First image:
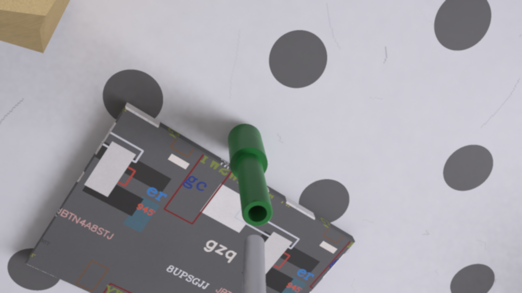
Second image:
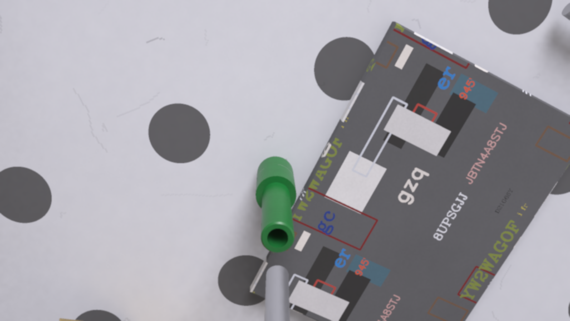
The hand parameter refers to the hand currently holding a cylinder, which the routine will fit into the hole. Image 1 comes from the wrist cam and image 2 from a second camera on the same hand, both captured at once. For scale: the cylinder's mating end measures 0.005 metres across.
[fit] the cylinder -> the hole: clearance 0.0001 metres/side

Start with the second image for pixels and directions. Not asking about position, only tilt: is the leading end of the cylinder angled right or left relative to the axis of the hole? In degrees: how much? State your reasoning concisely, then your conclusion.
Leading end at (277, 275)
10 mm back along its center line: (277, 303)
If it were straight, that would be at (278, 299)
The difference has a component of 1.1 px left
At about 4.91 px/mm, that's 1.1 / 4.91 = 0.2 mm
Its tail end leans asin(0.2 / 10) = 1° that way, so its leading end points right
=> Right, 1°
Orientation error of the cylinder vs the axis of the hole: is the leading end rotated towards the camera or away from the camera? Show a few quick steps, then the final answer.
If it were straight, the cylinder would be seen about 29° from end-on
It's seen about 34° from end-on
Its tail end leans 34 - 29 = 5° away from the camera, so its leading end points towards the camera
=> Towards
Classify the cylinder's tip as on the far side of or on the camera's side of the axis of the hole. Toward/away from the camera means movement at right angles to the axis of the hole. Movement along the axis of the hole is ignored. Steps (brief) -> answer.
The second image: leading end at (277, 275), hole at (277, 238)
The first image: leading end at (254, 243), hole at (257, 213)
Let g be the gap along the axis, d the offset away from the second image's camera, and s the offset to the right in the second image
s ≈ -0.4 mm
In the second image it looks 8.1 mm out along the axis: 0.42 g + 0.91 d = 8.1
In the first image it looks 6.9 mm out along the axis: 0.53 g - 0.23 d + 0.82 s = 6.9
Solving: g = 14.6 mm, d = 2.2 mm
=> Far side
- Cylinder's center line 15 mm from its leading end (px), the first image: (253, 282)
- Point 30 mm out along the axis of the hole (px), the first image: (270, 287)
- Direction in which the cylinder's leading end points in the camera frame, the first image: [-0.01, -0.36, 0.93]
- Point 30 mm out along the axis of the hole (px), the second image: (280, 304)
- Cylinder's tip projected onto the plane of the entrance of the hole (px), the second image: (276, 246)
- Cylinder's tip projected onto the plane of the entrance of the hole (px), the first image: (249, 212)
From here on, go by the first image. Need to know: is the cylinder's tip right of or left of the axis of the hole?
Left
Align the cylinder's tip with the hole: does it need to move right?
Yes
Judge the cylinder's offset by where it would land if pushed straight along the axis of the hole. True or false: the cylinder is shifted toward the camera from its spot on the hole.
True
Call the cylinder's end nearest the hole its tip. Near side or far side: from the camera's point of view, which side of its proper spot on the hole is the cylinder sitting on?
Near side
